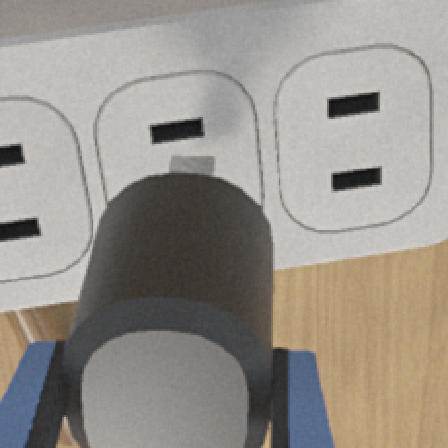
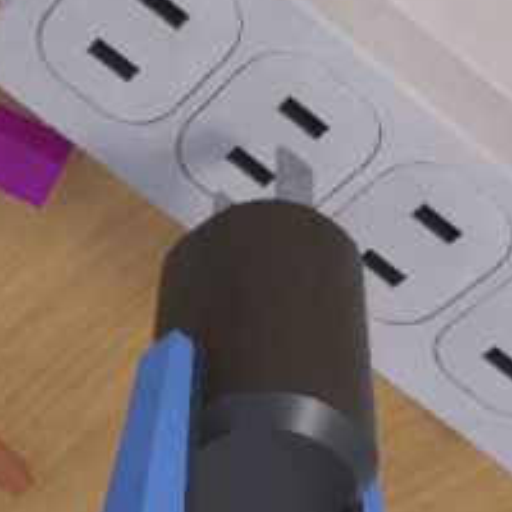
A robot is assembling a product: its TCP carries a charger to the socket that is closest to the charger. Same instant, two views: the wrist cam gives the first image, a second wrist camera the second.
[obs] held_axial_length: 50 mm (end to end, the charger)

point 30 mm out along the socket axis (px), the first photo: (203, 264)
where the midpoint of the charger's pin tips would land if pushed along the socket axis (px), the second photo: (272, 140)
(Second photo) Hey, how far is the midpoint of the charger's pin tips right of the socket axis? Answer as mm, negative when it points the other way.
-0.7
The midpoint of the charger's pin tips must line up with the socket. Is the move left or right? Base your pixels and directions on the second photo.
right
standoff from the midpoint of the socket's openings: 10.6 mm
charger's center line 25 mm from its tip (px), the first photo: (181, 288)
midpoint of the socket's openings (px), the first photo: (181, 168)
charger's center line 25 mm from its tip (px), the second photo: (260, 311)
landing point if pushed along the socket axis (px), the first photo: (186, 167)
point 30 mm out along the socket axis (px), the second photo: (246, 269)
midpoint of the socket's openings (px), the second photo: (276, 143)
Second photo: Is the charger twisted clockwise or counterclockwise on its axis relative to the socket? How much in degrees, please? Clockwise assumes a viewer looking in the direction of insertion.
6° clockwise
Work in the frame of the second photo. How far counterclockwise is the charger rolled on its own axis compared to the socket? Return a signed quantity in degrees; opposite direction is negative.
-6
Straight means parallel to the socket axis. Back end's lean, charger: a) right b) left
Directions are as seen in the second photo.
a
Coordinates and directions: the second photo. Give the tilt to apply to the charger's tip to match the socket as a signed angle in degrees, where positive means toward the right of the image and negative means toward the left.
+9°
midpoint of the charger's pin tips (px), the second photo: (262, 180)
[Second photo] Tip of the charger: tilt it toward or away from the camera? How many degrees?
Away, 5°
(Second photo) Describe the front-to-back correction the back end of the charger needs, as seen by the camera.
Leaning toward the camera
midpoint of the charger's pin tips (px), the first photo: (193, 198)
